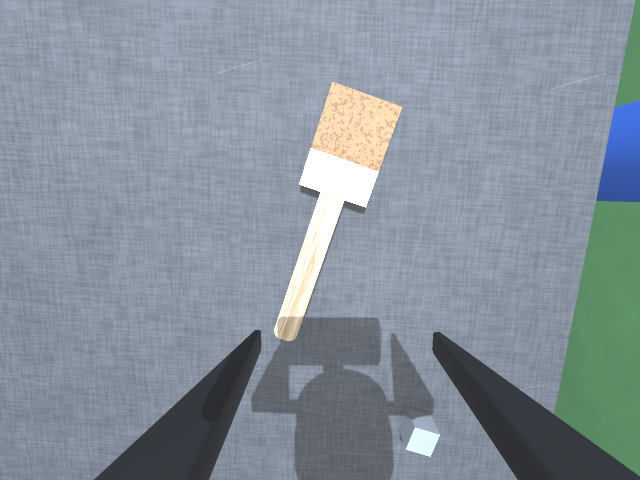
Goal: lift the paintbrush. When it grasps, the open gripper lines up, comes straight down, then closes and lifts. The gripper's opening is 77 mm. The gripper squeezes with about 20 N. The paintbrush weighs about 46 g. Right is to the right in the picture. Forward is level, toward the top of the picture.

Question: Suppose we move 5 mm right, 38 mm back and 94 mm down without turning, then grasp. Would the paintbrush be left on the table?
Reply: Yes

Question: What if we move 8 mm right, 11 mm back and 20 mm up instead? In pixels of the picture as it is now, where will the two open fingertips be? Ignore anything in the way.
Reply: (272, 389) and (470, 392)

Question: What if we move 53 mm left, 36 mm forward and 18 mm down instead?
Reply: (160, 252) and (315, 253)

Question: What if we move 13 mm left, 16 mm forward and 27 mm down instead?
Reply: (247, 286) and (392, 287)

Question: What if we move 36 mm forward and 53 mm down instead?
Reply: (278, 240) and (404, 241)

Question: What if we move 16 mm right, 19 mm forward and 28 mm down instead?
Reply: (300, 279) and (445, 281)

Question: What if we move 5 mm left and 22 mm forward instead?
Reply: (248, 293) and (424, 294)

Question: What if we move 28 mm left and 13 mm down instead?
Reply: (209, 326) and (365, 327)
